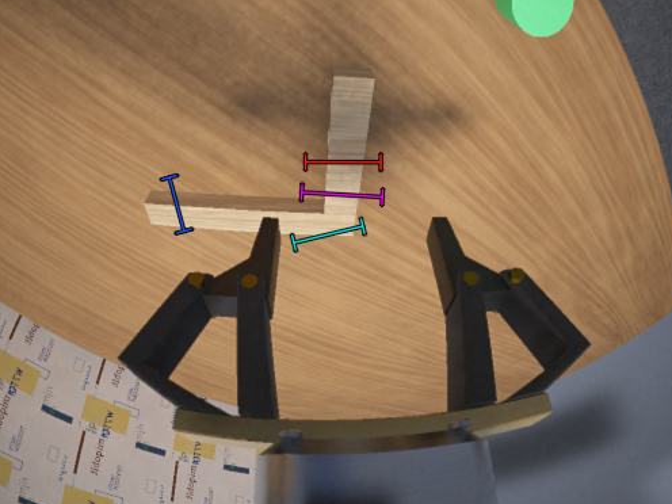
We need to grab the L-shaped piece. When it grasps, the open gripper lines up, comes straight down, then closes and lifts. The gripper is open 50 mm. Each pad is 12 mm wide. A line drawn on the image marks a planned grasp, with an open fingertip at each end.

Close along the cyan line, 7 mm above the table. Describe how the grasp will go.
It slips out as the fingers close.
